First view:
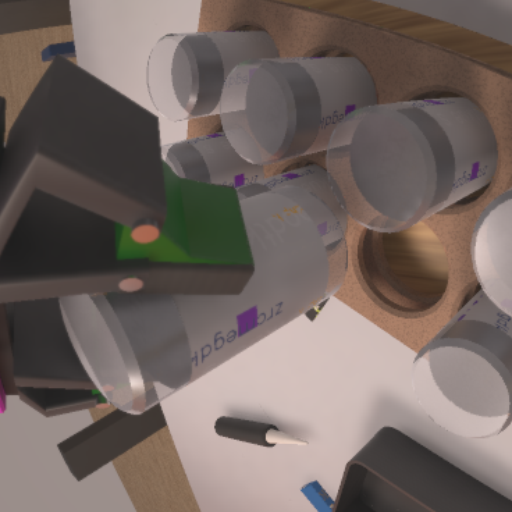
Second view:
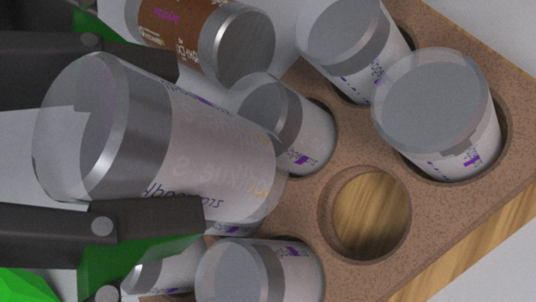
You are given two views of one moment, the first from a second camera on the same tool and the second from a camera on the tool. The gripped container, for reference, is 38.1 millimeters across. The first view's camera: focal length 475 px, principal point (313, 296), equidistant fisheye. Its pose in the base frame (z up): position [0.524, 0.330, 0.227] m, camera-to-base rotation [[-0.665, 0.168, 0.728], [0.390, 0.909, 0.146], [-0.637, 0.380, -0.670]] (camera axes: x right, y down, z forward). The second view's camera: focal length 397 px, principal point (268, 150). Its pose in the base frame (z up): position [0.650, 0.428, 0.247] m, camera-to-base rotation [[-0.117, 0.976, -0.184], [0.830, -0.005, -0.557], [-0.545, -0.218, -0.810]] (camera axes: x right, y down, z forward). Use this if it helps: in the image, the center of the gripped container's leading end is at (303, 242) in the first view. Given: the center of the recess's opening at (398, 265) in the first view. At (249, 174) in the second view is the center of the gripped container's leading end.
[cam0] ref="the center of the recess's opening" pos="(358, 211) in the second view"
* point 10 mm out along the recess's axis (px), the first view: (385, 273)
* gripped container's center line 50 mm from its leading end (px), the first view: (173, 304)
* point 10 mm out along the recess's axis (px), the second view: (349, 208)
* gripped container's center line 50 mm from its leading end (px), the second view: (149, 145)
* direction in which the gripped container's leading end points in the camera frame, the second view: [0.54, 0.22, 0.81]
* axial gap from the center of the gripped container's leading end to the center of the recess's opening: 52 mm
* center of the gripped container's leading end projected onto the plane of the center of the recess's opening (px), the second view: (310, 192)
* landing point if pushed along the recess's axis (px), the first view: (389, 203)
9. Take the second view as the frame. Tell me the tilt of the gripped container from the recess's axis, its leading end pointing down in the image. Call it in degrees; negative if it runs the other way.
0
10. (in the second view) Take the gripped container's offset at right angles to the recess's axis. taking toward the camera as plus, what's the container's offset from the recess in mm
-26 mm
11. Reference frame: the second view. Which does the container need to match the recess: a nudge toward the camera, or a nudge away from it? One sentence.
It needs a nudge toward the camera.
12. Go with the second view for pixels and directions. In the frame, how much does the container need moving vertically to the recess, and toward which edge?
2 mm, toward the bottom edge
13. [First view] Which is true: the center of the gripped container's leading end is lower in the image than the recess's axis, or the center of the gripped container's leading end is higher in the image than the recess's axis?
higher
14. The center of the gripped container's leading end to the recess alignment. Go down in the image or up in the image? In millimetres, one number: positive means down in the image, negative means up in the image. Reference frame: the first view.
24
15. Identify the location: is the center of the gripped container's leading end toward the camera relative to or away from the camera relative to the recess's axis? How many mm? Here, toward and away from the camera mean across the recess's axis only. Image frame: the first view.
toward, 11 mm
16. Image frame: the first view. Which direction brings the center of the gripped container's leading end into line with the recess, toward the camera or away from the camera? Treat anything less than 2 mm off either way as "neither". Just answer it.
away
